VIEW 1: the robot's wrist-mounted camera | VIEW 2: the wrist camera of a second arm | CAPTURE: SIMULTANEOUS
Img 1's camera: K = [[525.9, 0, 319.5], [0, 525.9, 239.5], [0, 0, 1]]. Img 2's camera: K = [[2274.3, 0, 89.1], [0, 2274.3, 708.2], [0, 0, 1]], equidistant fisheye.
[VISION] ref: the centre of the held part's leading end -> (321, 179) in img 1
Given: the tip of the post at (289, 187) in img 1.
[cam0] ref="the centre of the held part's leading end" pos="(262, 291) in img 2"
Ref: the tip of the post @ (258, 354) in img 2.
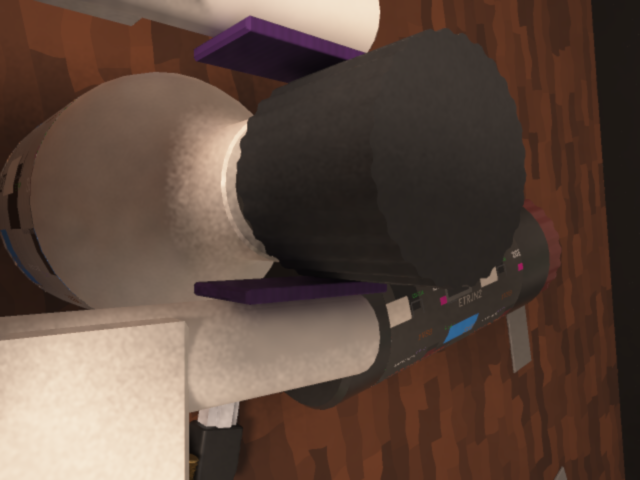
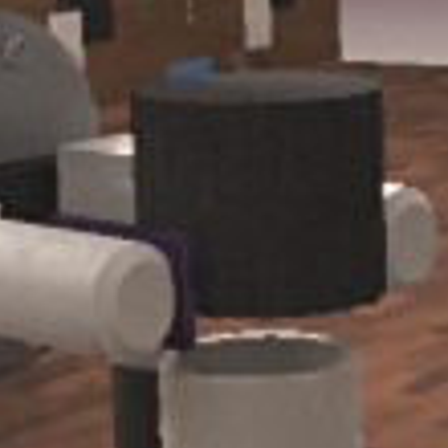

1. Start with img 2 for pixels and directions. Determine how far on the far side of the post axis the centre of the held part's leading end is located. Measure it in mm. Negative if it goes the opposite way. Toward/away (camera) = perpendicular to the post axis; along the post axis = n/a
0
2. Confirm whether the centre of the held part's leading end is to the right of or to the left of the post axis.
Right
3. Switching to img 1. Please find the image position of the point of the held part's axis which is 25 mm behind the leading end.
(449, 162)
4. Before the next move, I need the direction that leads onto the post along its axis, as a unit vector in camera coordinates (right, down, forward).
[-0.64, -0.01, 0.77]
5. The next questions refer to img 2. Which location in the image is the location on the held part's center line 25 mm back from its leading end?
(256, 99)
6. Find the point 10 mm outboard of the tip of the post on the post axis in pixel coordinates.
(255, 278)
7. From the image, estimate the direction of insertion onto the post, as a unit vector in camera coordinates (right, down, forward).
[0.06, 0.92, 0.38]
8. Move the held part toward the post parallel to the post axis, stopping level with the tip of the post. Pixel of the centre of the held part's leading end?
(265, 353)
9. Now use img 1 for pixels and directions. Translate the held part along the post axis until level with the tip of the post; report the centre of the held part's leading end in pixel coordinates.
(291, 183)
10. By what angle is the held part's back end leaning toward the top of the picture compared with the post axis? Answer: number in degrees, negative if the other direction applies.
0
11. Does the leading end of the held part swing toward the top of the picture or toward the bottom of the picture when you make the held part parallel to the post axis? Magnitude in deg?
0°
